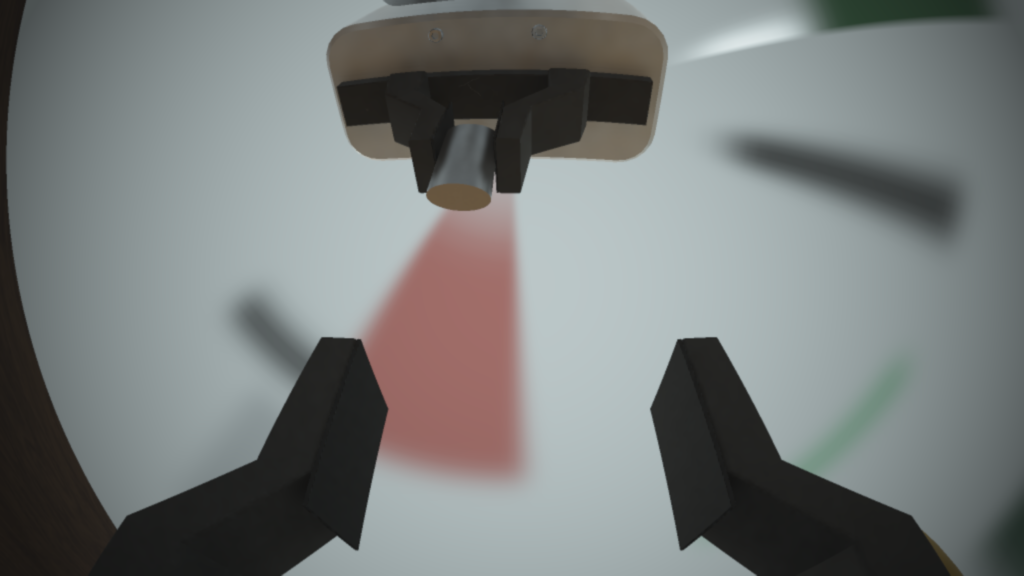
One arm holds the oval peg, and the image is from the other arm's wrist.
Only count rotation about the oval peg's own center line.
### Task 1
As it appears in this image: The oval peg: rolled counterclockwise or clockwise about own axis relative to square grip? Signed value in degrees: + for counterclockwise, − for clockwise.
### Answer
-7
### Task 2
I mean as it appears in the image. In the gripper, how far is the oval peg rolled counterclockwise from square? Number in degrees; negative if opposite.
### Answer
-7
